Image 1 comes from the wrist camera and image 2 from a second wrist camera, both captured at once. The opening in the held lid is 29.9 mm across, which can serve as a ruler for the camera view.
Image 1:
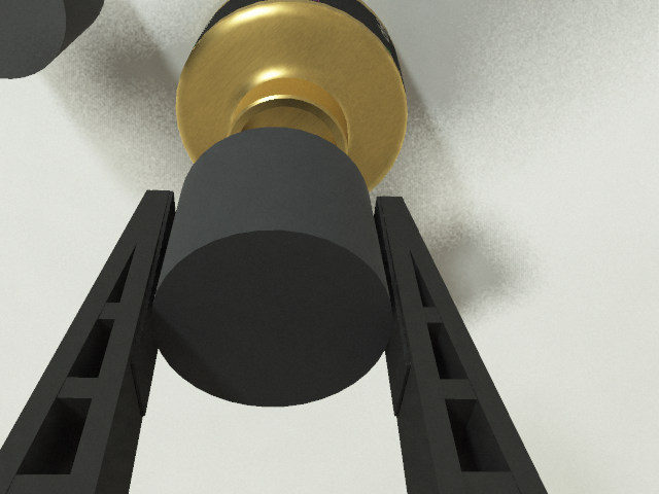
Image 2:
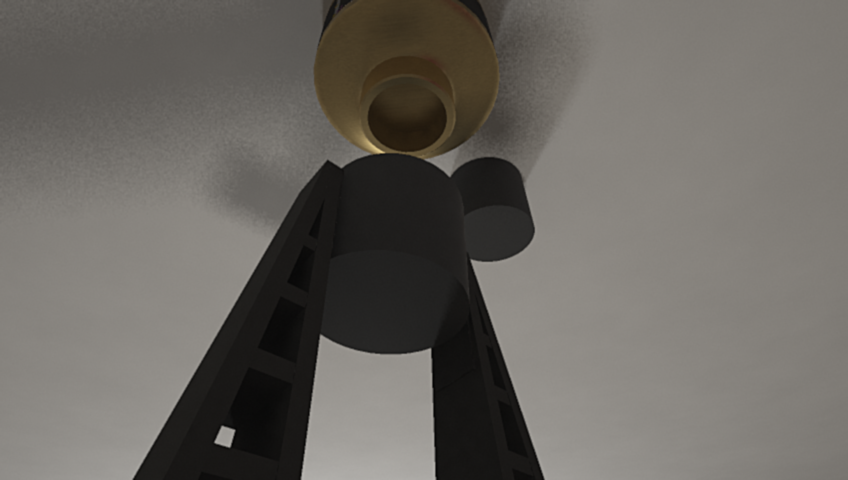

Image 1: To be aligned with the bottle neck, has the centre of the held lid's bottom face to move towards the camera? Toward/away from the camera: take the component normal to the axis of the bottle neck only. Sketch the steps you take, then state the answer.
Image 1: leading end at x=275, y=212, bottle neck at x=286, y=153
Image 2: leading end at x=393, y=210, bottle neck at x=407, y=120
Let g be the gap along the axis, d the offset away from image 1's camera, and s the offset to the right in image 1
s ≈ -0.4 mm
In image 1 it looks 10.7 mm out along the axis: 0.46 g + 0.89 d = 10.7
In image 2 it looks 21.6 mm out along the axis: 0.55 g - 0.58 d - 0.6 s = 21.6
Solving: g = 33.3 mm, d = -5.2 mm
Final answer: No
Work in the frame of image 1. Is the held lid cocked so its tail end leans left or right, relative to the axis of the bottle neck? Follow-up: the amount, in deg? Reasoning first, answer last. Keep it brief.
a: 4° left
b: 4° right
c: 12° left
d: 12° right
Leading end at x=275, y=212
30 mm back along its center line: x=273, y=327
If it were straight, that would be at x=258, y=324
The difference has a component of 14.8 px right
At about 7.0 px/mm, that's 14.8 / 7.0 = 2.1 mm
Its tail end leans asin(2.1 / 30) = 4° that way, so its leading end points left
Final answer: b
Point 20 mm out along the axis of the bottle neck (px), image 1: x=280, y=199
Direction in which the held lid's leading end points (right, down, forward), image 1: [-0.05, -0.59, 0.81]
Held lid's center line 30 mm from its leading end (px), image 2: x=384, y=308
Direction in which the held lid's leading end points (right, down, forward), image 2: [0.02, -0.70, 0.71]
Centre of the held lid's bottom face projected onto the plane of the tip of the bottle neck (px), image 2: x=395, y=131
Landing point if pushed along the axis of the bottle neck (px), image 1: x=287, y=132
